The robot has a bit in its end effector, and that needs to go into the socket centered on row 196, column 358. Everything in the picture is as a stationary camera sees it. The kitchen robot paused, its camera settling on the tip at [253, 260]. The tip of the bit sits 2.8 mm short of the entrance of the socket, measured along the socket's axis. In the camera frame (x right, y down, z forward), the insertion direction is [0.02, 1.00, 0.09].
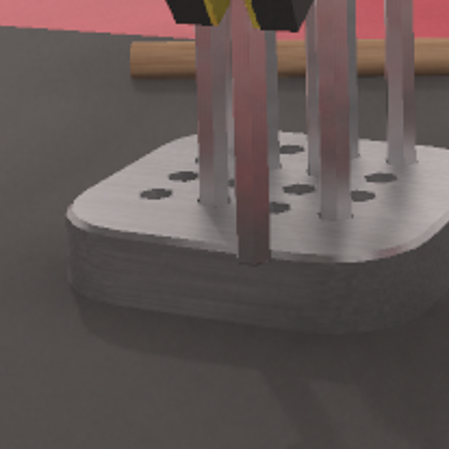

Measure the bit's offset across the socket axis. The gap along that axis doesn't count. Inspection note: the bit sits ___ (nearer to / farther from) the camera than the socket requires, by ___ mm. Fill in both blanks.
Nearer to, 27.9 mm
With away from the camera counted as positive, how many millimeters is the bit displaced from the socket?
-27.9 mm
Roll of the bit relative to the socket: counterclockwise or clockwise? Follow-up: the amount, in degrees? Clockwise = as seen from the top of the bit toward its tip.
0 degrees
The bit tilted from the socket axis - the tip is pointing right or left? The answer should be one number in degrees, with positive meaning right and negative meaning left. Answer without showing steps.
0
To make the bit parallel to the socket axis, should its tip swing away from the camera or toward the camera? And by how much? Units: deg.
0 degrees
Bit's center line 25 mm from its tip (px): [247, 23]
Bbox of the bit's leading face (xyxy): [236, 253, 270, 266]
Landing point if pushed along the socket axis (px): [254, 285]
